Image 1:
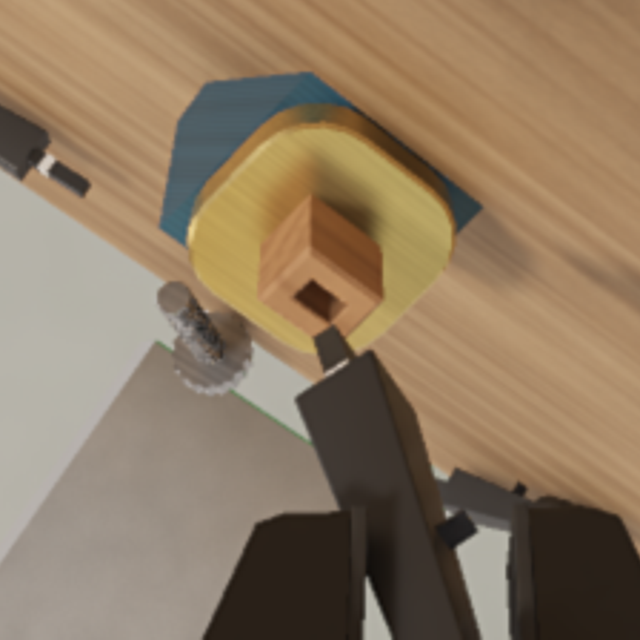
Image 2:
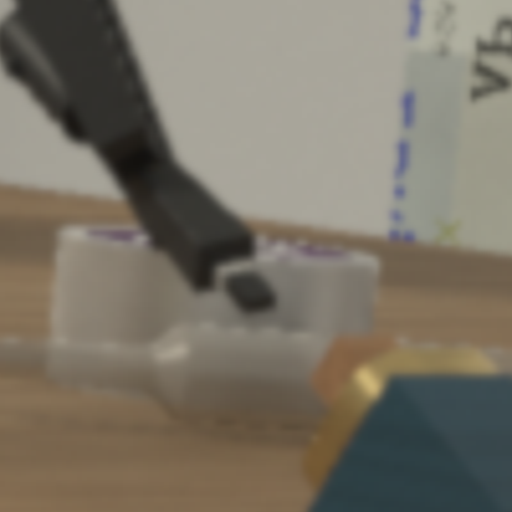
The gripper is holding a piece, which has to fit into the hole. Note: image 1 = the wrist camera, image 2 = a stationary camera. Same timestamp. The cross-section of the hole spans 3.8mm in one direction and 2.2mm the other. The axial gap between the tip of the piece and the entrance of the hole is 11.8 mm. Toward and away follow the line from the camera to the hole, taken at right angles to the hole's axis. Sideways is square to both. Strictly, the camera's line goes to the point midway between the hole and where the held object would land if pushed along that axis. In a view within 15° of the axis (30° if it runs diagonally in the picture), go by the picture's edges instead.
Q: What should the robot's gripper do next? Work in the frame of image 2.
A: Tilt the piece's tail end 10 degrees to the near side, pivoting on its tip. Roll it 19 degrees counterclockwise, as seen from its tail end. Shift the piece 4 mm right and 1 mm to the near side. Then push it straight in.

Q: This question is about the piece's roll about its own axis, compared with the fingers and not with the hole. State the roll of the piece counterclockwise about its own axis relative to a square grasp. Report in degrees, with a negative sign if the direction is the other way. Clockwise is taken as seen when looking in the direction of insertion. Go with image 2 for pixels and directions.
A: 32
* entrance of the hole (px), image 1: (320, 302)
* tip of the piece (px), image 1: (334, 346)
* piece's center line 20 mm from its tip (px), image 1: (393, 513)
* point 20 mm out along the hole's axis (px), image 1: (318, 457)
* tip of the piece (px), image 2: (261, 305)
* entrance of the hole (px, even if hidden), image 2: (348, 356)
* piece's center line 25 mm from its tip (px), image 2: (149, 177)
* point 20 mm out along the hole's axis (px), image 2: (245, 228)
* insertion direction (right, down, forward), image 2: [0.43, 0.63, -0.64]
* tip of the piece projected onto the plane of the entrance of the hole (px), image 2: (322, 381)
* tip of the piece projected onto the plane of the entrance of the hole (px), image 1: (335, 262)

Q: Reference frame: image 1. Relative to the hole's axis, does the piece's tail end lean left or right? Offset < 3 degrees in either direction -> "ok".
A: right

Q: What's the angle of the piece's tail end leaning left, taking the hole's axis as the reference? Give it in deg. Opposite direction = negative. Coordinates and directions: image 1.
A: -10
